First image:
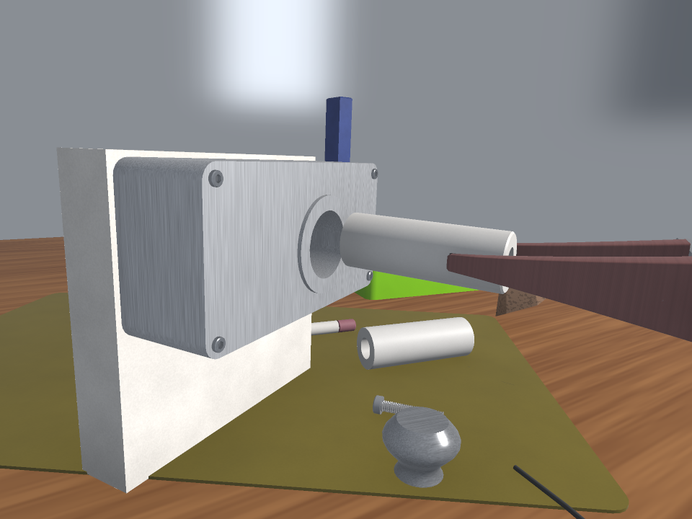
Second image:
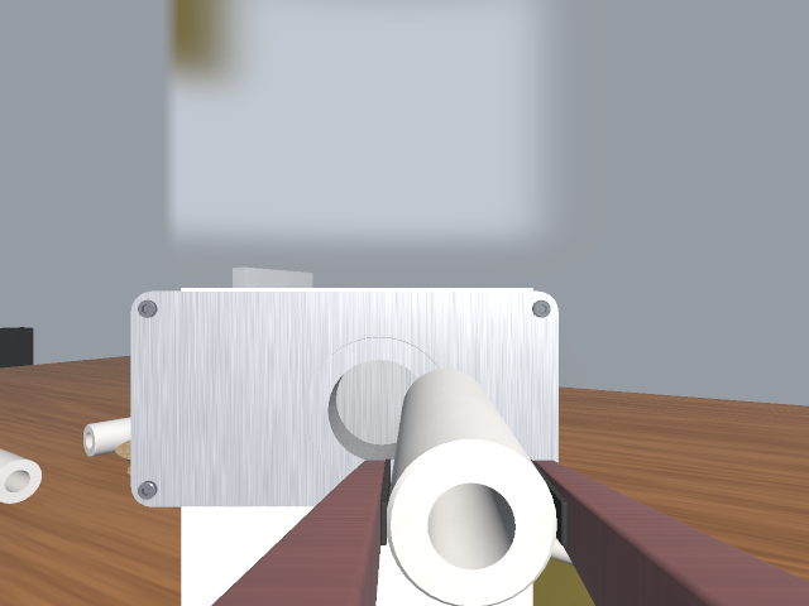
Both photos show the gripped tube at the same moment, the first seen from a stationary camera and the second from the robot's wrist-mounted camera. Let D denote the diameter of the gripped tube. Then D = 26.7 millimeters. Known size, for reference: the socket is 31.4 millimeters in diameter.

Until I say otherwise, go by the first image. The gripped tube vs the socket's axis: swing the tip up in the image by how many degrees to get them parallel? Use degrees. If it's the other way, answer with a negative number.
-1
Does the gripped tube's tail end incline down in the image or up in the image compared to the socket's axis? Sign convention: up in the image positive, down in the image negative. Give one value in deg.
-1
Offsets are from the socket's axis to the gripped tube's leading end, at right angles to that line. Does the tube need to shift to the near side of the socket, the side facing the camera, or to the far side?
near
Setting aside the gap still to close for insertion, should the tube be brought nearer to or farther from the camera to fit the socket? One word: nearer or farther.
nearer
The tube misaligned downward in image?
No
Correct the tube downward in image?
Yes
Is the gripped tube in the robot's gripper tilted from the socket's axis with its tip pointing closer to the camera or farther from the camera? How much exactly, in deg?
1° farther
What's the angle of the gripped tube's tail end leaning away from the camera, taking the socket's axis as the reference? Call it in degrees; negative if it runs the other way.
-1
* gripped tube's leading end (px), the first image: (353, 239)
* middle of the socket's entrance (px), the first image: (327, 244)
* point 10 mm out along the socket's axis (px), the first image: (347, 247)
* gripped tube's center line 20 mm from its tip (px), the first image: (390, 245)
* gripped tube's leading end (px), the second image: (446, 412)
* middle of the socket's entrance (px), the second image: (379, 410)
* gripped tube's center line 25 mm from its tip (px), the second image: (451, 436)
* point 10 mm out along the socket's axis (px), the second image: (377, 418)
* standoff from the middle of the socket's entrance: 2.8 mm
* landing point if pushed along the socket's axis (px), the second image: (445, 410)
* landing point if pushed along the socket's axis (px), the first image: (348, 239)
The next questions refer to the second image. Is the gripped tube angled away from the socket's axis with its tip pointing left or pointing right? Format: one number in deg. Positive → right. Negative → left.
+2
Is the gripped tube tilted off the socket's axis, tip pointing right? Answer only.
yes
